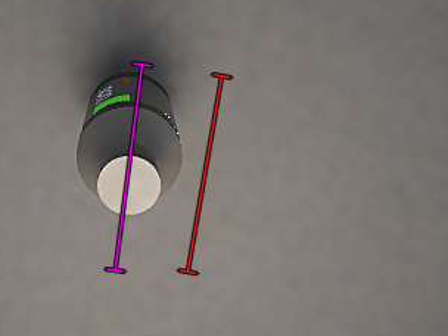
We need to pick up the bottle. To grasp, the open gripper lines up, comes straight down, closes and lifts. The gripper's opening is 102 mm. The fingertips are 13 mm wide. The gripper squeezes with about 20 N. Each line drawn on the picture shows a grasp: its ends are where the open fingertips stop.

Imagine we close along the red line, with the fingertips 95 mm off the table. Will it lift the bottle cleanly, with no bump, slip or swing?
No
